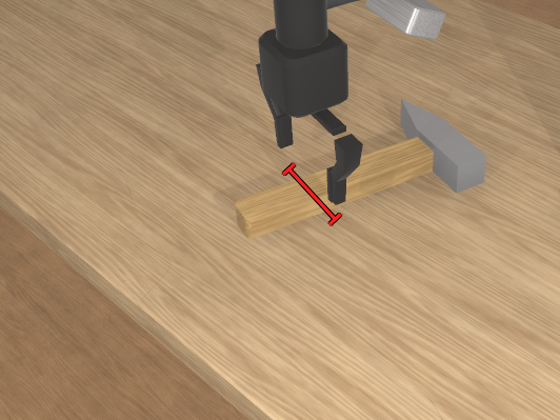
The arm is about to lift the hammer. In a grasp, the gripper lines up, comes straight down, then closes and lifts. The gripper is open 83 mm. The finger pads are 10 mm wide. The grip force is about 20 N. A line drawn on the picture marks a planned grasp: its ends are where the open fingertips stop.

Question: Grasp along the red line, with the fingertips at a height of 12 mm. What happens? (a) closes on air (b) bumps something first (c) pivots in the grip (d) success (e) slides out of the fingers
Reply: c
